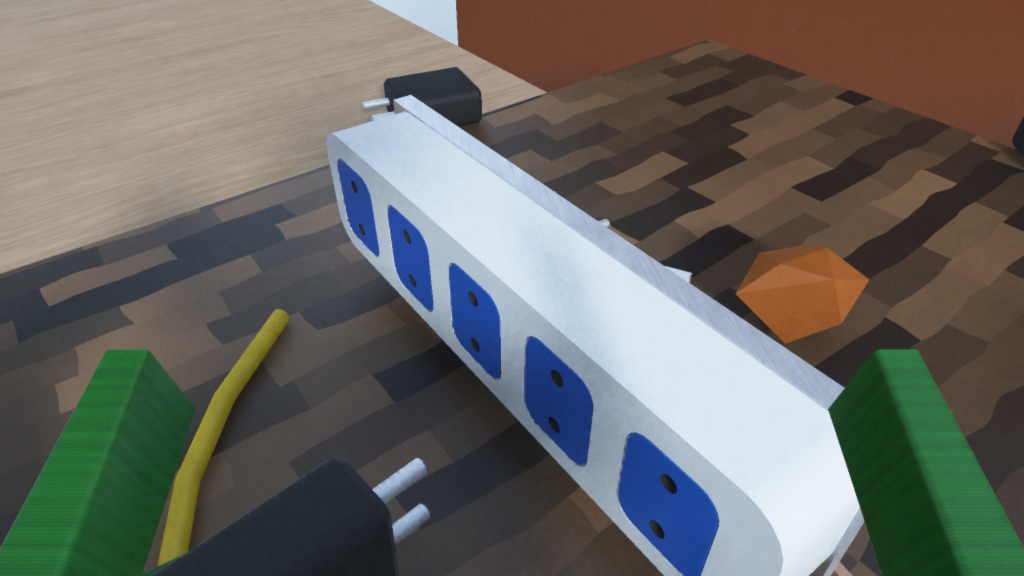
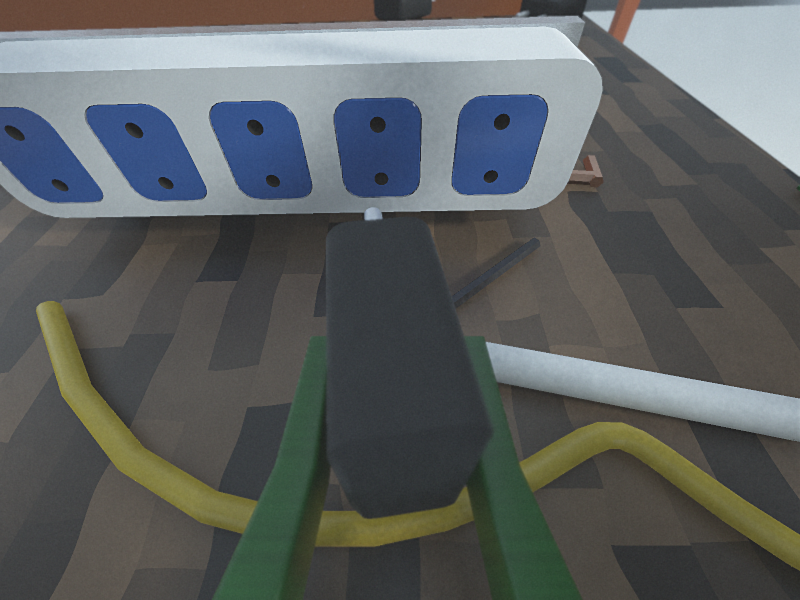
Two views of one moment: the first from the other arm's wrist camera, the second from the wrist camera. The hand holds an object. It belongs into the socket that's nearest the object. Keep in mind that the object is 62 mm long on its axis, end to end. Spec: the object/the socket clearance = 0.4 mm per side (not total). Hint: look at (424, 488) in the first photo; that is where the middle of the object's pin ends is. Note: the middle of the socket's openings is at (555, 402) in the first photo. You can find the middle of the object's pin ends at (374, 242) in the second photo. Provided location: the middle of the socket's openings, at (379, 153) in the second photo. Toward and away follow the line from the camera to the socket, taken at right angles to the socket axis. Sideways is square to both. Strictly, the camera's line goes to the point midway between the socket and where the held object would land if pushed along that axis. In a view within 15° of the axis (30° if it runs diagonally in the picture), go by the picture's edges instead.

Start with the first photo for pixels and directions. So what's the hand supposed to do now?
Tilt the object's tail end 6 degrees up in the image and 6 degrees farther from the camera, pivoting on its tip. Shift the object 1.7 mm up in the image and 3.1 mm closer to the camera. Then guide it straight in.
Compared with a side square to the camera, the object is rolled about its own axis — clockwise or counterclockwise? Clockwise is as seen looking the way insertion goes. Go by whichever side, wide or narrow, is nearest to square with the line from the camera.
Counterclockwise
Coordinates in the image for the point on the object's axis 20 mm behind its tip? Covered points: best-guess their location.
(355, 540)
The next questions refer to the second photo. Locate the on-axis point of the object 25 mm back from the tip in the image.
(385, 313)
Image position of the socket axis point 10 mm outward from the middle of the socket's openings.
(378, 169)
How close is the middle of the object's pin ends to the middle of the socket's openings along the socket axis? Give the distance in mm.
41.0 mm
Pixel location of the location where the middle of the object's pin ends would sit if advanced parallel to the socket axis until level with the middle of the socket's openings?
(379, 163)
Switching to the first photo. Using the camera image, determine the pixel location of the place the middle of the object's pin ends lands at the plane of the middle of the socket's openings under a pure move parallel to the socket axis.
(554, 410)
